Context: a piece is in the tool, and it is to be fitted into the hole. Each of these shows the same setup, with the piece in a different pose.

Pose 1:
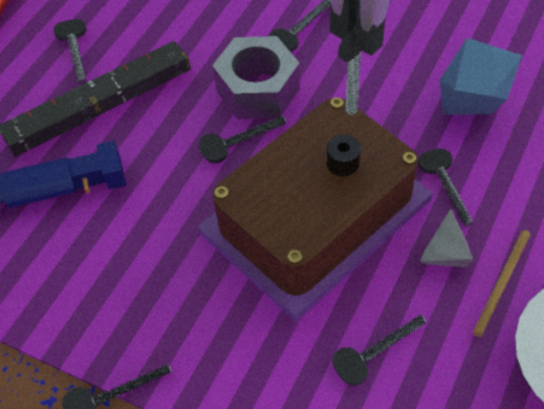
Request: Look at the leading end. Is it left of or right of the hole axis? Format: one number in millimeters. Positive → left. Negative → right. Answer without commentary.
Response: -3
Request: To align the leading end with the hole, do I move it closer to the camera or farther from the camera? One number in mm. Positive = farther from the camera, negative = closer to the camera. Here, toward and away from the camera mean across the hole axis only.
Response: -3
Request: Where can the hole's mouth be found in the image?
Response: [343, 147]

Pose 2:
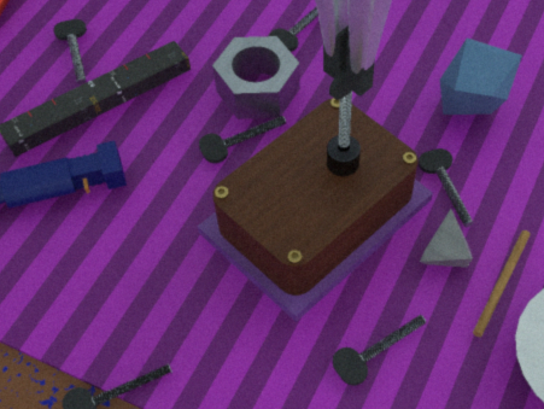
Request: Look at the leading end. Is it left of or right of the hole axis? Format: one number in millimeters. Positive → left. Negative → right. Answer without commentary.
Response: 0
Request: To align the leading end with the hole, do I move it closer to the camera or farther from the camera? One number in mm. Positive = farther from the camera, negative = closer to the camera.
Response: 0
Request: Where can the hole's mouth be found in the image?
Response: [343, 147]

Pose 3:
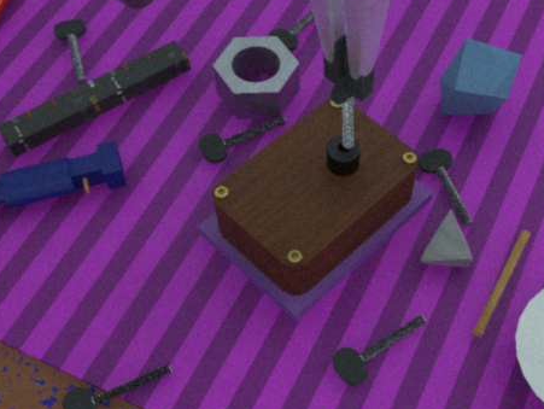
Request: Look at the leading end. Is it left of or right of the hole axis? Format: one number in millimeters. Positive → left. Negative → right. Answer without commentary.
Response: -2
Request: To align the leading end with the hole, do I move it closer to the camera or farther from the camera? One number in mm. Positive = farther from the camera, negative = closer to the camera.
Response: -1
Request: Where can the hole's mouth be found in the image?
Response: [343, 147]

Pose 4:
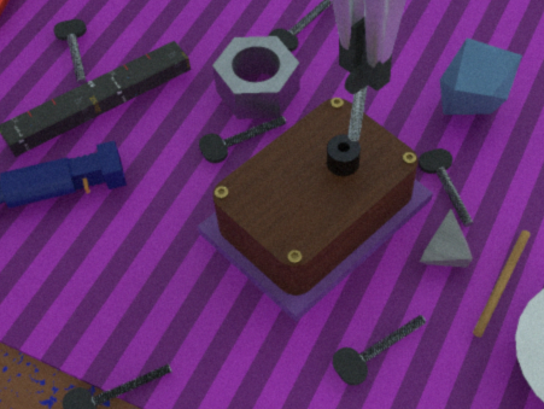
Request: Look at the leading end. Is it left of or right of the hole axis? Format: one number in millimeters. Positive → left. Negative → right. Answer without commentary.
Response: -4
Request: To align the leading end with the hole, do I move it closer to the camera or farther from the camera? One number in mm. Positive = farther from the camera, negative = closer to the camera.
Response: 3
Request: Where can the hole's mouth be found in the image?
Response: [343, 147]
